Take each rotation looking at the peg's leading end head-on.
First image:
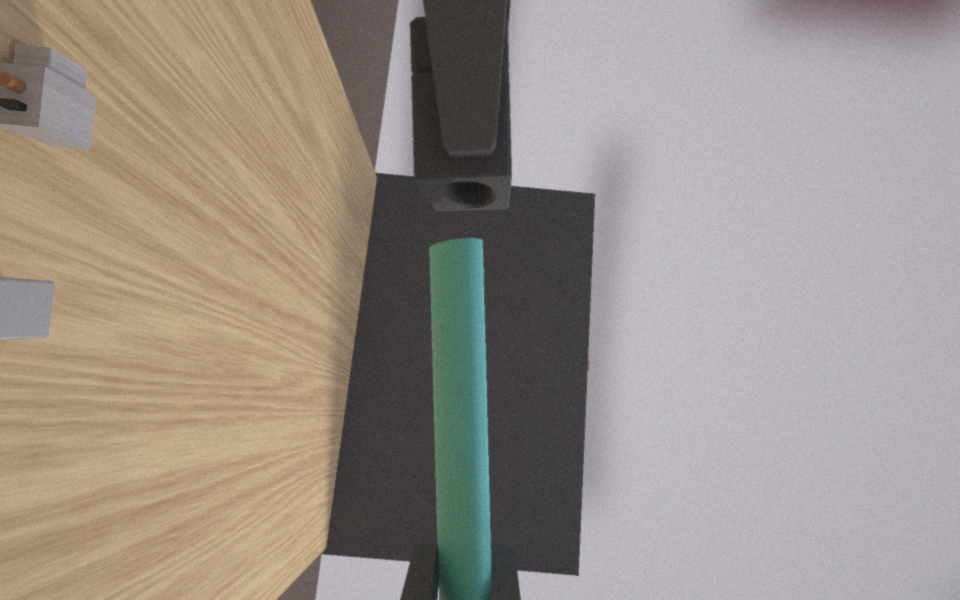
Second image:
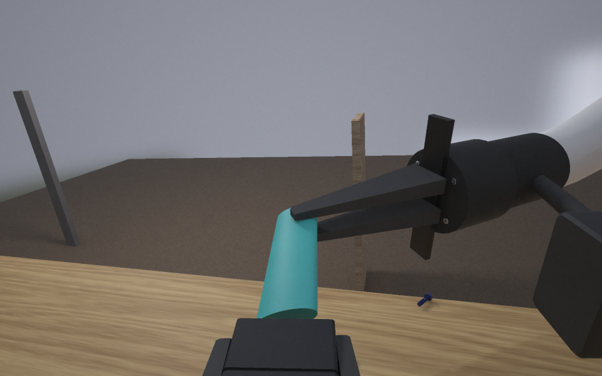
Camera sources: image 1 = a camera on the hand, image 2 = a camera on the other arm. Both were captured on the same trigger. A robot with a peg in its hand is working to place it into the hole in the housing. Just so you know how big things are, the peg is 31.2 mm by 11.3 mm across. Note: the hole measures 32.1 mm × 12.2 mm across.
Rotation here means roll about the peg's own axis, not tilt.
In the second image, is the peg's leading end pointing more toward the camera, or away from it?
Toward

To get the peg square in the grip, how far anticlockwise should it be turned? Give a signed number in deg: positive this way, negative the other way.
-19
